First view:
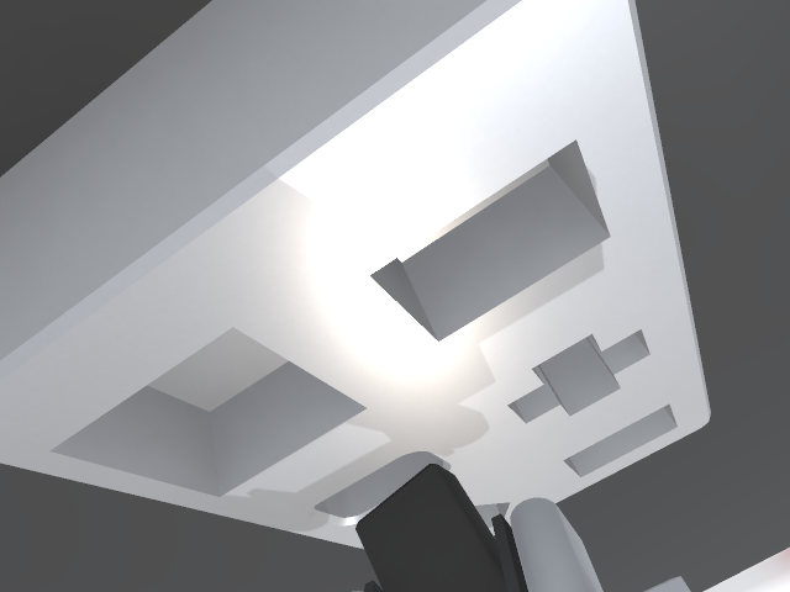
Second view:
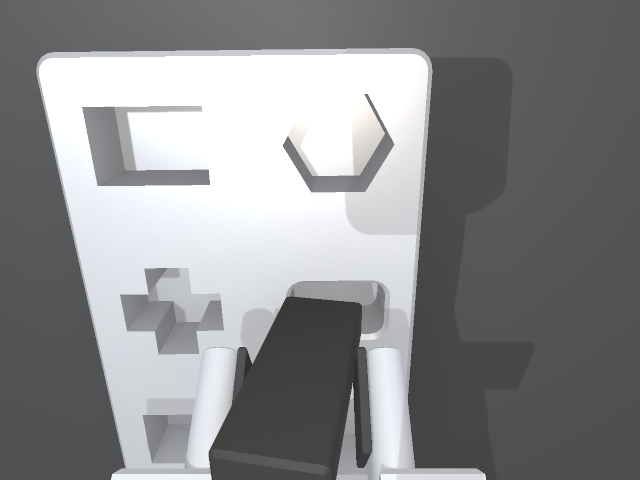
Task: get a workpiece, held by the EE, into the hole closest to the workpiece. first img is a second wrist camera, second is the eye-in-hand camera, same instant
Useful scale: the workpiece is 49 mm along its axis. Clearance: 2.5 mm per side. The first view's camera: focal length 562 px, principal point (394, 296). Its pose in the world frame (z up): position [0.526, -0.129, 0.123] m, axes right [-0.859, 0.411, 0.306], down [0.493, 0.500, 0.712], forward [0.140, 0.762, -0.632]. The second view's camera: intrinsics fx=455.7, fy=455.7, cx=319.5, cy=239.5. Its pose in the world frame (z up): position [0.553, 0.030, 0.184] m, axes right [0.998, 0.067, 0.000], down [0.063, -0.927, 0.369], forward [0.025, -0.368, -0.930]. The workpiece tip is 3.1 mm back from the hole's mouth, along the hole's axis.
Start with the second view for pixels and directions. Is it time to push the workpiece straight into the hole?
Not yet. Swing the workpiece's back end 10° to the right, pivoting on its tip. Shift the workpiece 3.7 mm to the right. Then guide it straight in.

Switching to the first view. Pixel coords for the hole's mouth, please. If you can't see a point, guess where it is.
(381, 490)

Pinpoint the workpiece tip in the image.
(404, 497)

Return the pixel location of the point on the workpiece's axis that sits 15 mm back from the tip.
(444, 571)

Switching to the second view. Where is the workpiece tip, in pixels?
(323, 315)

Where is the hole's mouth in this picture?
(337, 311)

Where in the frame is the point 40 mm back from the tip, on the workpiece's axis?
(283, 438)

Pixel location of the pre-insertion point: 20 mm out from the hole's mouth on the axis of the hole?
(341, 358)

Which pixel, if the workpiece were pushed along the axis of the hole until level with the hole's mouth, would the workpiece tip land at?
(323, 309)

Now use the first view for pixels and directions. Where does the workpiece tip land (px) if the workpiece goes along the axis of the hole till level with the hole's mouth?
(399, 482)

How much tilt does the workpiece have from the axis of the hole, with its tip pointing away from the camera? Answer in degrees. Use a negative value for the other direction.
5

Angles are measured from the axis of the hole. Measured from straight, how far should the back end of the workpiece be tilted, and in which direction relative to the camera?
5°, away from the camera

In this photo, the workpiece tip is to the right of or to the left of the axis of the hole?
right

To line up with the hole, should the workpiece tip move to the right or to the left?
left
